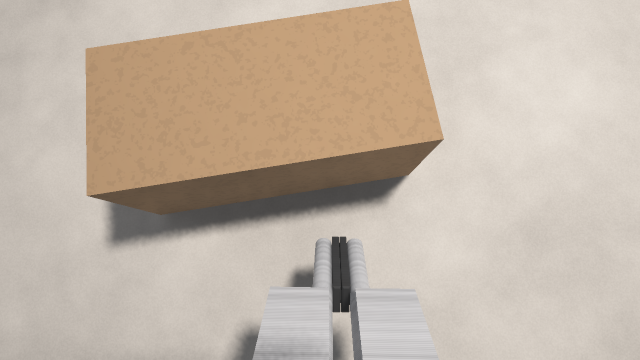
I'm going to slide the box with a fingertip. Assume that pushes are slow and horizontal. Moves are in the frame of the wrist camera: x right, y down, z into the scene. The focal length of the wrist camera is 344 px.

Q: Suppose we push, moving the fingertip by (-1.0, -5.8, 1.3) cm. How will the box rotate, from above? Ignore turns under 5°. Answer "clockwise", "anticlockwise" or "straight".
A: anticlockwise

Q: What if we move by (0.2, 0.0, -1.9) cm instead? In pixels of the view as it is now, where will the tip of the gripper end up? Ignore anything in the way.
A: (348, 259)

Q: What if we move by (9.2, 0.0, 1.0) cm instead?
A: (579, 242)
